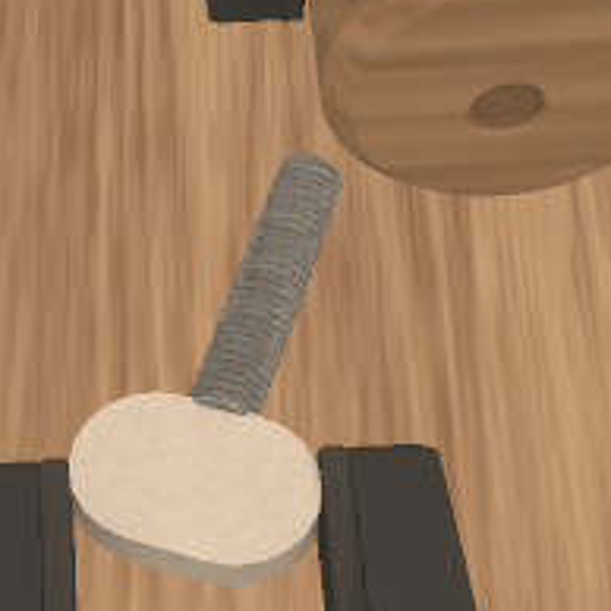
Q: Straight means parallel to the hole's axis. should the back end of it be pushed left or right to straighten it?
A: right
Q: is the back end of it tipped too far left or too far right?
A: left
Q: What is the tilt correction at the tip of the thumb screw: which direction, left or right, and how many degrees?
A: Left, 20°
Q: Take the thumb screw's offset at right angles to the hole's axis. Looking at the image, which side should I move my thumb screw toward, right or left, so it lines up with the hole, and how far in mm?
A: Right, 15 mm
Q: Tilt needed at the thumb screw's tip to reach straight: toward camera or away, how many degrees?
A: Toward, 8°
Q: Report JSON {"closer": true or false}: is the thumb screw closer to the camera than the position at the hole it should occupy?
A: {"closer": true}
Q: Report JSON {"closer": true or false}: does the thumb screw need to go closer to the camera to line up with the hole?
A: {"closer": false}
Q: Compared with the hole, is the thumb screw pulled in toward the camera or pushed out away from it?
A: Pulled in
